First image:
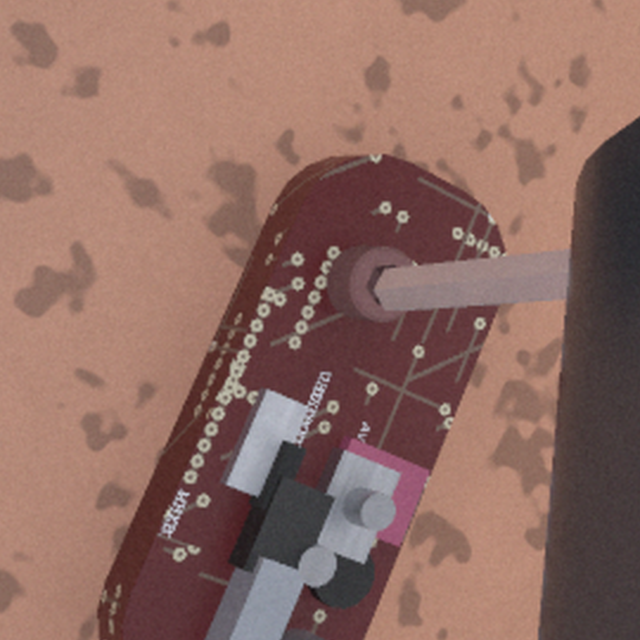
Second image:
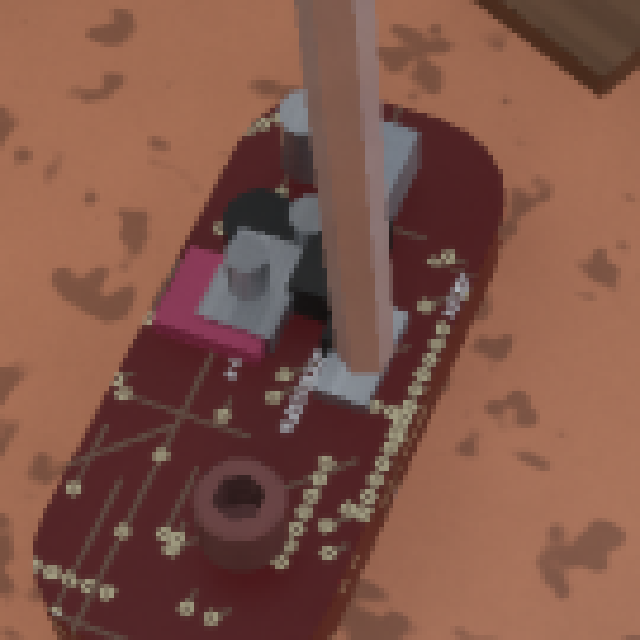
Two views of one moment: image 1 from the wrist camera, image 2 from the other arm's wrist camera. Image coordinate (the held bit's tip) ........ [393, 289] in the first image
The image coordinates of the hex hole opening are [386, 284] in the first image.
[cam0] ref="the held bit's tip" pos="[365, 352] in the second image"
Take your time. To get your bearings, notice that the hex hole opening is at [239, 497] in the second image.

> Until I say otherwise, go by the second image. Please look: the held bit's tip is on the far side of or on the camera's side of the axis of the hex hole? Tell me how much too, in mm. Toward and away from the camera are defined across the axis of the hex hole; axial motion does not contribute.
0.9 mm to the camera's side
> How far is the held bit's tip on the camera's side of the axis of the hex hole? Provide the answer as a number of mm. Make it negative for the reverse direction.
0.9
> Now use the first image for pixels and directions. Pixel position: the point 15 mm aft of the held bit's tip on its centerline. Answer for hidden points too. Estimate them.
[483, 282]
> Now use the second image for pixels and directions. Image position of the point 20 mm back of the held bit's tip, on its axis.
[352, 209]
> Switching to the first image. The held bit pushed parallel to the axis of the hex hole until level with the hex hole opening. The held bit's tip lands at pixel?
[290, 280]
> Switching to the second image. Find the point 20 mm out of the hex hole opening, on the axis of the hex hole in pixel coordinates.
[222, 370]
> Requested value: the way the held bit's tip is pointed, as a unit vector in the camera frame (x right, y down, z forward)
[0.06, 0.38, 0.92]
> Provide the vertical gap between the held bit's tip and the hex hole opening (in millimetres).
22.5
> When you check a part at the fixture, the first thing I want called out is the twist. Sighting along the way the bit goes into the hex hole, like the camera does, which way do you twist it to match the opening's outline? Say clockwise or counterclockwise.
counterclockwise
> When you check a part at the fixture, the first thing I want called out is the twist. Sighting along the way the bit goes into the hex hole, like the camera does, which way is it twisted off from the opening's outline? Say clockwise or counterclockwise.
clockwise
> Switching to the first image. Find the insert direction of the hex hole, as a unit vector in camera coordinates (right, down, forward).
[-0.59, -0.01, 0.81]
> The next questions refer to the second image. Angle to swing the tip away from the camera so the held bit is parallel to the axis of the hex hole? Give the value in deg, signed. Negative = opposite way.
-5
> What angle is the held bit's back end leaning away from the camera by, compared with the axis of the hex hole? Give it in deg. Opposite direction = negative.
-5
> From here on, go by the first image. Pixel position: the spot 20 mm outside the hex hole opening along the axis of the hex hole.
[483, 293]
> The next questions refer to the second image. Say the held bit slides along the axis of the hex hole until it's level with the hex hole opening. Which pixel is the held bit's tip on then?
[367, 498]
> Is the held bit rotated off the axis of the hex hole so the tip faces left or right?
right
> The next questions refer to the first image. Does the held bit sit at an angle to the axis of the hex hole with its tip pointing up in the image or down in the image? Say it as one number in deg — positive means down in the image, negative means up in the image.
5
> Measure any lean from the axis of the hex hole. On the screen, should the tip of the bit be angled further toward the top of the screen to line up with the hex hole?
Yes
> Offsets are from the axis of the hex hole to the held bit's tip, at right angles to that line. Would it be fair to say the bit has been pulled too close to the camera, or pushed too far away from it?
pulled
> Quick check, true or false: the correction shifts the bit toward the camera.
False
